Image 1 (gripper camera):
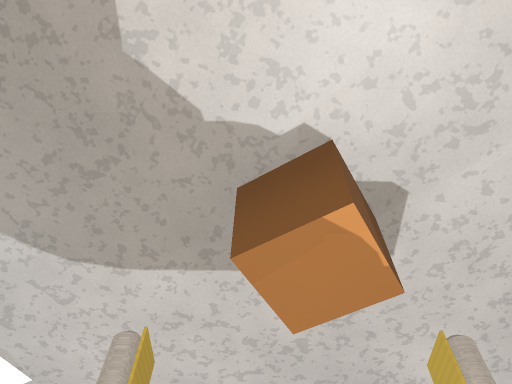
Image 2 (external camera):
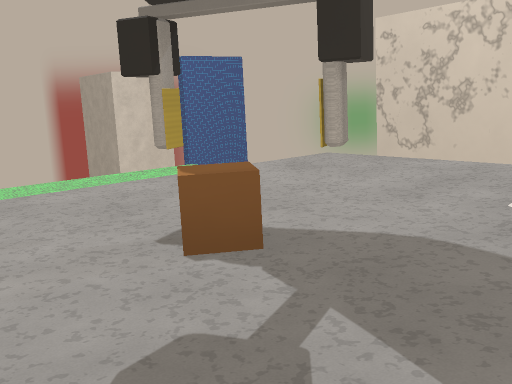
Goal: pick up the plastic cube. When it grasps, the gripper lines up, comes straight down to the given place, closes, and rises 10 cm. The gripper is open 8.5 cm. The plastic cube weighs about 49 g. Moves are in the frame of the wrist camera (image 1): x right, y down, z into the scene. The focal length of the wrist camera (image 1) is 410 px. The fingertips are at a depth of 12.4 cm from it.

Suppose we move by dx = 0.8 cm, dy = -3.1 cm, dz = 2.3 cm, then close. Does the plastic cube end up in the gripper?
Yes.

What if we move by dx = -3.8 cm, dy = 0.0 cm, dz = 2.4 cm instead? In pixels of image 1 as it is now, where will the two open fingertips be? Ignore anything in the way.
[64, 319] and [299, 322]

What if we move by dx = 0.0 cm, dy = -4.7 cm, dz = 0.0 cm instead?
[151, 190] and [432, 193]

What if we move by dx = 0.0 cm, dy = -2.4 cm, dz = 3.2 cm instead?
[173, 250] and [396, 252]

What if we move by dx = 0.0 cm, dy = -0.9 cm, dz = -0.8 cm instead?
[144, 322] and [445, 325]

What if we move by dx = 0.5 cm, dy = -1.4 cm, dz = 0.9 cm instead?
[172, 290] and [435, 293]

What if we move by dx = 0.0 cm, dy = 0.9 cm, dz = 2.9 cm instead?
[171, 340] and [398, 343]
